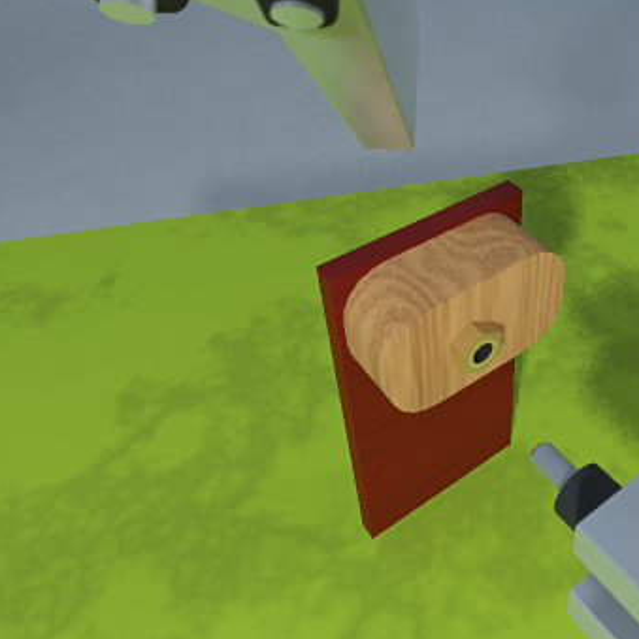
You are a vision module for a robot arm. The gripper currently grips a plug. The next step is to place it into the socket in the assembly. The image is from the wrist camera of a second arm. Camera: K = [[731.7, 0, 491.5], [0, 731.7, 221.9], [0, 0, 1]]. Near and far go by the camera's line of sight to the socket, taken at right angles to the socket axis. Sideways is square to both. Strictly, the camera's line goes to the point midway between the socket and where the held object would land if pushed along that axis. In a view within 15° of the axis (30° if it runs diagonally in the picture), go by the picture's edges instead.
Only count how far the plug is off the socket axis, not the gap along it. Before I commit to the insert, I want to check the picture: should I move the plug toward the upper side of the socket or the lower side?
Move it toward the upper side in the picture.
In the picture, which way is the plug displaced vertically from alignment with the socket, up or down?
Down
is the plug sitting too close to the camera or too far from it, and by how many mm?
too close to the camera, 3.1 mm
